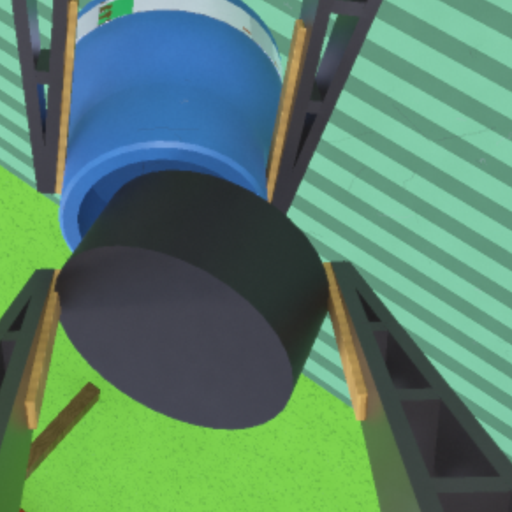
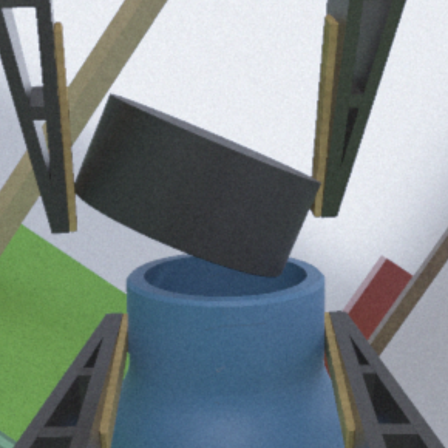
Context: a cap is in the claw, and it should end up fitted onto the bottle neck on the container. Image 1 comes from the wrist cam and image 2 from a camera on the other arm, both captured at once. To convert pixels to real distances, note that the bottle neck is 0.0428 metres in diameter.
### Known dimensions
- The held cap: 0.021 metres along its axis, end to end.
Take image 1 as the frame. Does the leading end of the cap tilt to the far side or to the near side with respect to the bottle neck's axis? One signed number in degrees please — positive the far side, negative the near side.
-1

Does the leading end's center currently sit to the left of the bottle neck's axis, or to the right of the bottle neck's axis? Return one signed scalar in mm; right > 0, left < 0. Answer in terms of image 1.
+10

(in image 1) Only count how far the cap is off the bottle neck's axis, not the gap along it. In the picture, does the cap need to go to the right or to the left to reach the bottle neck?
It needs to go to the left.

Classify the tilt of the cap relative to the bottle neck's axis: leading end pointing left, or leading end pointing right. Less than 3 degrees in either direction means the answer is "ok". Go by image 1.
right

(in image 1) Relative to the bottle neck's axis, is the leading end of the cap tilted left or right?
right

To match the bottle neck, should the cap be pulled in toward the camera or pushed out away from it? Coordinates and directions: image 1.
Pulled in

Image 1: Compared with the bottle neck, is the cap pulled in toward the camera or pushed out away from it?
Pushed out
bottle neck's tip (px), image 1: (164, 224)
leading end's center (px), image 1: (213, 264)
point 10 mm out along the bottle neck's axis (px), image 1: (163, 260)
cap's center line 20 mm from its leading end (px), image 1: (171, 338)
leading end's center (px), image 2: (177, 230)
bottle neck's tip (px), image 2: (225, 273)
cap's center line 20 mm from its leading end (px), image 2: (214, 142)
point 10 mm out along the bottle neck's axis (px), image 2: (224, 228)
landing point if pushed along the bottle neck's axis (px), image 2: (178, 274)
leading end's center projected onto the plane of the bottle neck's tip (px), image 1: (212, 229)

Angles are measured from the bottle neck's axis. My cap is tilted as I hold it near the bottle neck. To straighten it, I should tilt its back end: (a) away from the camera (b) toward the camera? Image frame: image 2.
b

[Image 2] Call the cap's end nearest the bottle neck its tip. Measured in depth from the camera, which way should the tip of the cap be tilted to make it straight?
Away from the camera

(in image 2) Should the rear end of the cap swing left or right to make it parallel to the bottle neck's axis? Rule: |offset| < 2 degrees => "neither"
left
